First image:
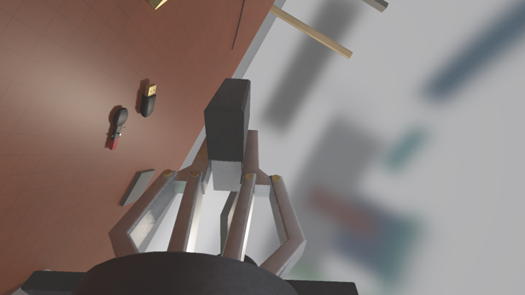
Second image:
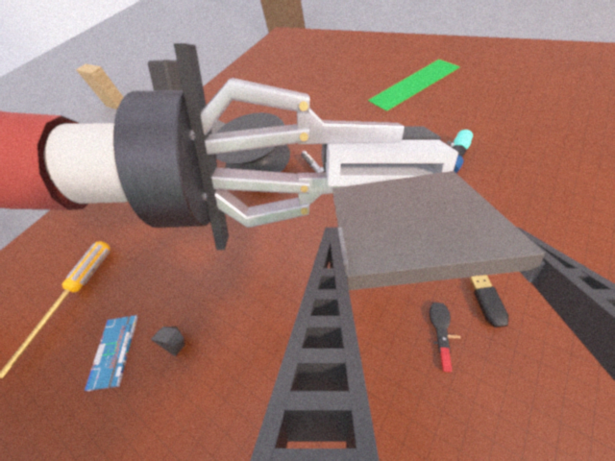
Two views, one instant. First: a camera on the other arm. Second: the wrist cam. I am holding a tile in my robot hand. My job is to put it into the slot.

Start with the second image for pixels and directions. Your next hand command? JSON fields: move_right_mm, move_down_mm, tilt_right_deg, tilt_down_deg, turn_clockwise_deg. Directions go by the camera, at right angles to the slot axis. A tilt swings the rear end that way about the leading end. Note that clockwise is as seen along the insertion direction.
{"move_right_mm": 6.4, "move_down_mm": 1.2, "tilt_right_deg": 0, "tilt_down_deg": -2, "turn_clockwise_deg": 9}
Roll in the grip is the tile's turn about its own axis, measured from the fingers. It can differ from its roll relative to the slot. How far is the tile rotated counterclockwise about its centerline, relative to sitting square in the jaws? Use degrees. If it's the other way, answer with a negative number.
9
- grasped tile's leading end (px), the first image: (234, 191)
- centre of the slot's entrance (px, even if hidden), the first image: (233, 162)
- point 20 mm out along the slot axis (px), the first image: (233, 181)
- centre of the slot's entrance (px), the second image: (391, 169)
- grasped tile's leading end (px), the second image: (391, 185)
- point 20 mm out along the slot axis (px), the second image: (402, 183)
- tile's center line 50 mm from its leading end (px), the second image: (431, 254)
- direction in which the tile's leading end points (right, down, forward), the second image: [0.00, -0.56, 0.83]
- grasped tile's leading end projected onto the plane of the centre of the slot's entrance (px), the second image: (379, 167)
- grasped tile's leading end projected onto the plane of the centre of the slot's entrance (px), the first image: (233, 167)
